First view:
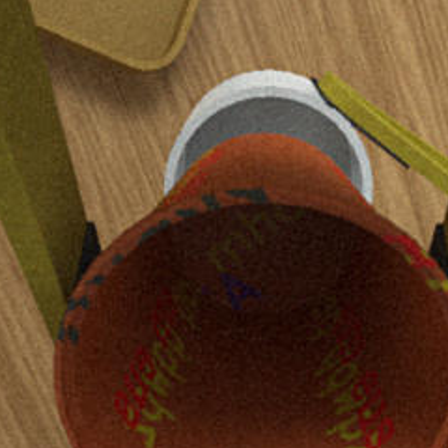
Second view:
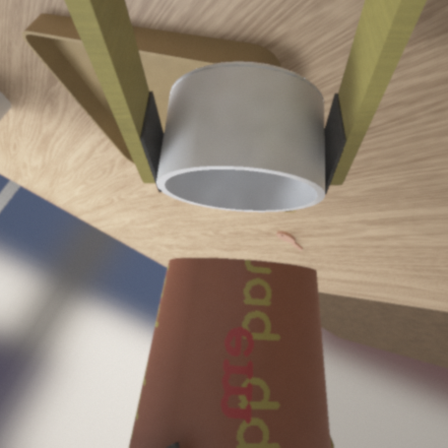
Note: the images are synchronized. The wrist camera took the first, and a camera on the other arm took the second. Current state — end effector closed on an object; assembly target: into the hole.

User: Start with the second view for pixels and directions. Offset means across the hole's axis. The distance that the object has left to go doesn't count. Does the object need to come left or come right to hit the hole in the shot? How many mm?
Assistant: Left, 2 mm

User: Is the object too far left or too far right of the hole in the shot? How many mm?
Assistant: Right, 2 mm

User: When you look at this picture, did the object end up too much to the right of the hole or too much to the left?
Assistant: right
